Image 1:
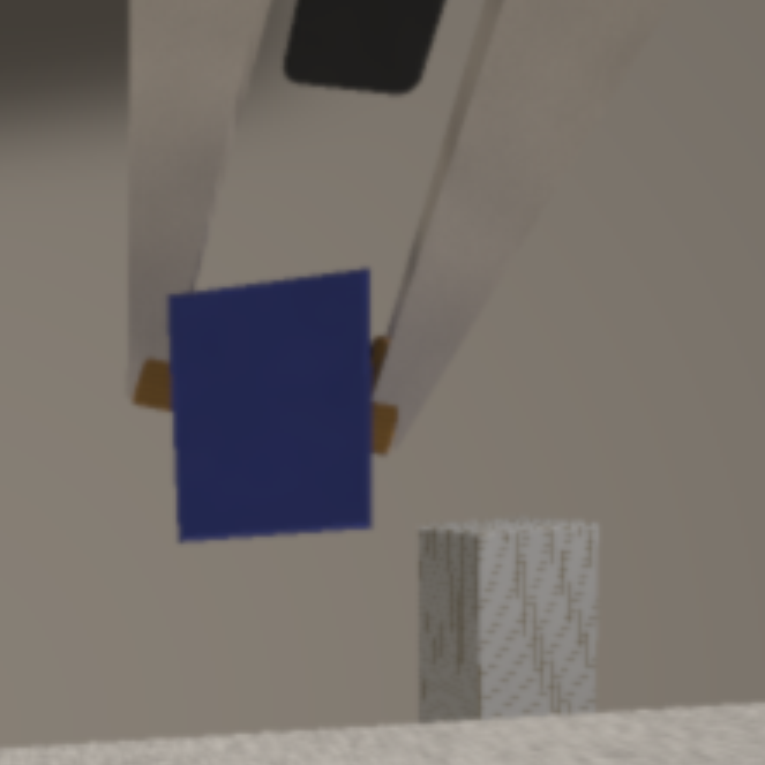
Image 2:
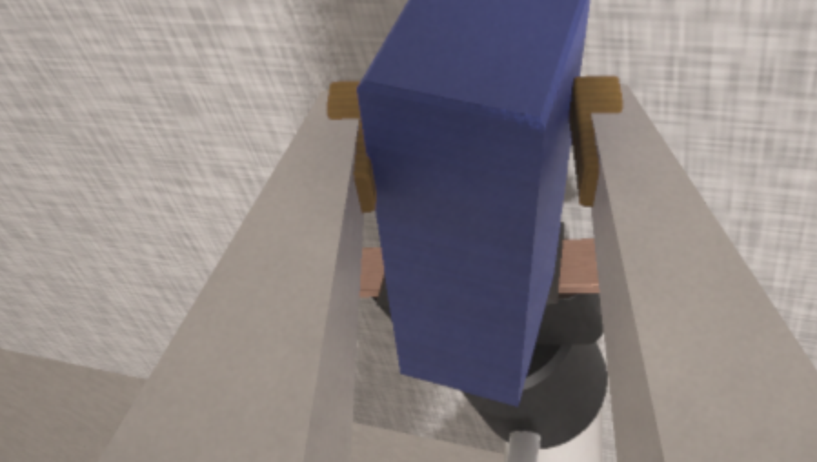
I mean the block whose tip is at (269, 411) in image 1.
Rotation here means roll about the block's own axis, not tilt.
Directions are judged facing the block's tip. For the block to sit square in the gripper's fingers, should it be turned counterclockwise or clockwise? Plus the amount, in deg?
17° clockwise
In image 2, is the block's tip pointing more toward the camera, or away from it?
Away
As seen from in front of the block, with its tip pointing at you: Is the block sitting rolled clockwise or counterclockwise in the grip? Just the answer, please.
Counterclockwise
